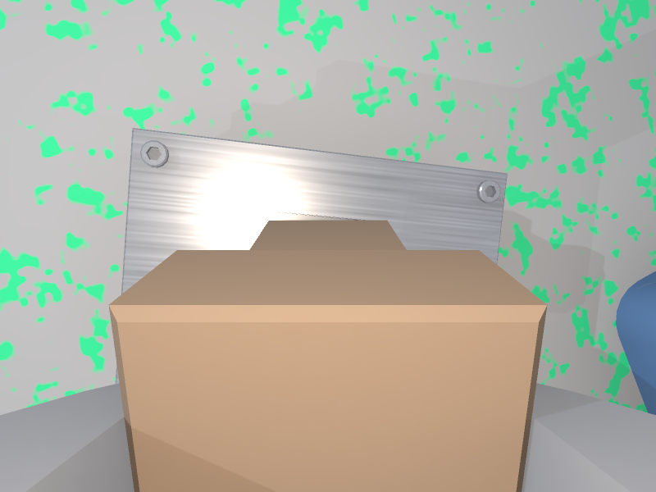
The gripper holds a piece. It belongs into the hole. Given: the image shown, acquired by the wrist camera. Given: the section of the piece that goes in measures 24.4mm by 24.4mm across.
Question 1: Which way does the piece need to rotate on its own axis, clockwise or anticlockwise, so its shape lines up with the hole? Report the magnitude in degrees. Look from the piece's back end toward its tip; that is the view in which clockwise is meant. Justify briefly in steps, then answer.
Across its tip, its midline runs from (270, 276) to (385, 276)
Matched to the hole, that would run from (270, 270) to (384, 282)
So it's rolled about 6° anticlockwise
So: clockwise, 6°

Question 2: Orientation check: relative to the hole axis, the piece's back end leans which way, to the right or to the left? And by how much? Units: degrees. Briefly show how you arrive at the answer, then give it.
Tip at (327, 276)
50 mm back along its center line: (327, 433)
If it were straight, that would be at (411, 345)
The difference has a component of 79.3 px to the left
At about 9.51 px/mm, that's 79.3 / 9.51 = 8.3 mm
Its back end leans asin(8.3 / 50) = 10° that way, so its tip points to the right
So: left, 10°

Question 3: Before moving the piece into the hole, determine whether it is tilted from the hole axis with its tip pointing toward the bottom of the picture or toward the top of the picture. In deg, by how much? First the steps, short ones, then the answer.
Tip at (327, 276)
50 mm back along its center line: (327, 433)
If it were straight, that would be at (411, 345)
The difference has a component of 89.1 px toward the bottom of the picture
At about 9.53 px/mm, that's 89.1 / 9.53 = 9.3 mm
Its back end leans asin(9.3 / 50) = 11° that way, so its tip points toward the top of the picture
So: up, 11°
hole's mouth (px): (317, 267)
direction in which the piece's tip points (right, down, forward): [0.00, -0.26, 0.97]

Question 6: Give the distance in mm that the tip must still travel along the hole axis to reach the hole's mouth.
Hard to tell from nearly end-on: about 13 to 25 mm. A side view would settle it.
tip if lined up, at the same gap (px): (329, 276)
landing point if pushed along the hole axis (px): (316, 267)
